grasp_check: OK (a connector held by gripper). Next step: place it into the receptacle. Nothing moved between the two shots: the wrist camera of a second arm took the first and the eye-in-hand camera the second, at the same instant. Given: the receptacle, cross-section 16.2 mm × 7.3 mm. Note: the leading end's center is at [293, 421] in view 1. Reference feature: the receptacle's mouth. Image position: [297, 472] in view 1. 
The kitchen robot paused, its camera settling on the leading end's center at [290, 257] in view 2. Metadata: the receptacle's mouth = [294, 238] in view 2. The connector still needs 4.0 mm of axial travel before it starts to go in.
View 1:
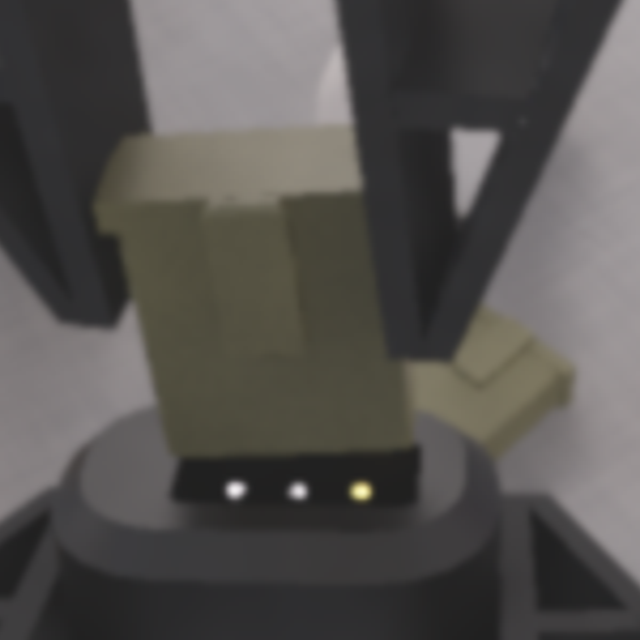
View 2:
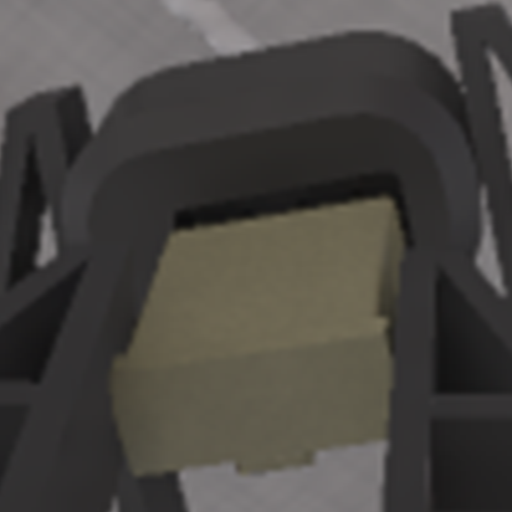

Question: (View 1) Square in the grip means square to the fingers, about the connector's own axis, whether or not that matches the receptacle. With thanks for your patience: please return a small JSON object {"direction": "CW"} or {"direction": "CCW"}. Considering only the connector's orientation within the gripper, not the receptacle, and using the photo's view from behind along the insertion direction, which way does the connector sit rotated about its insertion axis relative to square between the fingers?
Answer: {"direction": "CCW"}

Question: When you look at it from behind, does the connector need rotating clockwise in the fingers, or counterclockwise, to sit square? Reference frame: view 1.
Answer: clockwise

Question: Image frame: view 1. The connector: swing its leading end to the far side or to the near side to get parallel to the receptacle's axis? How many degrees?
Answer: Near side, 7°

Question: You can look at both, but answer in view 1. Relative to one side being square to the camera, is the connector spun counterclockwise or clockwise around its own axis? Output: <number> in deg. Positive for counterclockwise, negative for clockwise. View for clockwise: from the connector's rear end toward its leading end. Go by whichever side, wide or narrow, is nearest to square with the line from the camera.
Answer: -11
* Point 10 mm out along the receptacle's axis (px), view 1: [288, 341]
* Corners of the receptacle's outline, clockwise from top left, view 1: [183, 438], [422, 441], [419, 506], [166, 503]
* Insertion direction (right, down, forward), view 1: [0.00, 0.90, 0.43]
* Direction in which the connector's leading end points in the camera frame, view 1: [0.06, 0.84, 0.54]
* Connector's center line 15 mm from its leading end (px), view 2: [264, 368]
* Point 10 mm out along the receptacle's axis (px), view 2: [283, 287]
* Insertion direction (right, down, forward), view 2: [-0.01, -0.15, 0.99]
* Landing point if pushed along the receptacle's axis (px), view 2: [294, 238]
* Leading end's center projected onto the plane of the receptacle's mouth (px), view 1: [297, 472]

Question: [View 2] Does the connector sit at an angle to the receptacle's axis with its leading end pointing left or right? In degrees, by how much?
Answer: 0°

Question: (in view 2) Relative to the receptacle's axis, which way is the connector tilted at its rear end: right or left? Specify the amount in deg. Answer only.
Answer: 0°
